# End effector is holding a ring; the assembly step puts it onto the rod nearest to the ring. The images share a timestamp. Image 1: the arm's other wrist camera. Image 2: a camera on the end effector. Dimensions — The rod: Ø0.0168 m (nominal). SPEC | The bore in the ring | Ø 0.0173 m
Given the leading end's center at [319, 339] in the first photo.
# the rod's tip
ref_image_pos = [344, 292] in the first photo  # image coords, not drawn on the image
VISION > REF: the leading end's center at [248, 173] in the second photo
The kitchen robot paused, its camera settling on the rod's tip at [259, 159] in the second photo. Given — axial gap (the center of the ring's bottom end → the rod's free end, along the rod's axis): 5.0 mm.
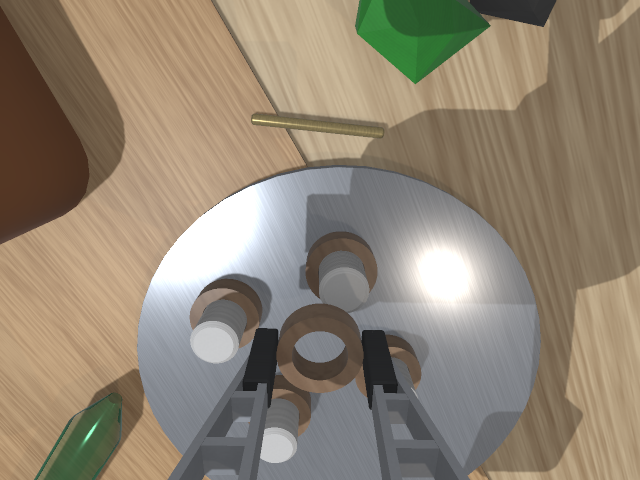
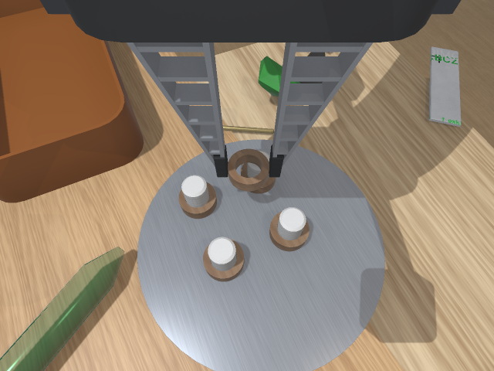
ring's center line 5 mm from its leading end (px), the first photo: [319, 348]
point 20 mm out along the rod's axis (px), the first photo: [348, 322]
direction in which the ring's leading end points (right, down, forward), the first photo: [0.00, -0.30, 0.95]
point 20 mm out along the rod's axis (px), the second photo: [260, 142]
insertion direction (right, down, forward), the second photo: [0.00, 0.48, 0.88]
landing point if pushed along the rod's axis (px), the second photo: [248, 177]
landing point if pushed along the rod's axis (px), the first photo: [319, 332]
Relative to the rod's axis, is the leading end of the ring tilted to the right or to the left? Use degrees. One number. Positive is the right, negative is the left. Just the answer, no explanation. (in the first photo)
0
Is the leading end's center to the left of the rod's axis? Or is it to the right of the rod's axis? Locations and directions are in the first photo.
left
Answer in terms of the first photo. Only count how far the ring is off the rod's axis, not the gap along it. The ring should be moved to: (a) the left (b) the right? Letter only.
b
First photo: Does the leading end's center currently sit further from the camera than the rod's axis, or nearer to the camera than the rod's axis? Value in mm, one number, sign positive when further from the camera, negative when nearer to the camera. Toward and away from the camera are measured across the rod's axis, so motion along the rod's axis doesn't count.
14.0
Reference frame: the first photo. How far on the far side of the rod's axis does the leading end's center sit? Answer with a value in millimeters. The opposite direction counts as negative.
14.0
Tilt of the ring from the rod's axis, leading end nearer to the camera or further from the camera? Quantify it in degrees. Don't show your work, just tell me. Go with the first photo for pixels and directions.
0 degrees
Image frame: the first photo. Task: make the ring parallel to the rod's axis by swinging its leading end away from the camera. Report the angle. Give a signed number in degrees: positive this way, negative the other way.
0
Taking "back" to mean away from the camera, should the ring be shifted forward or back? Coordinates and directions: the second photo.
back
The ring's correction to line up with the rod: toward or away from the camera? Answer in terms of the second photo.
Away
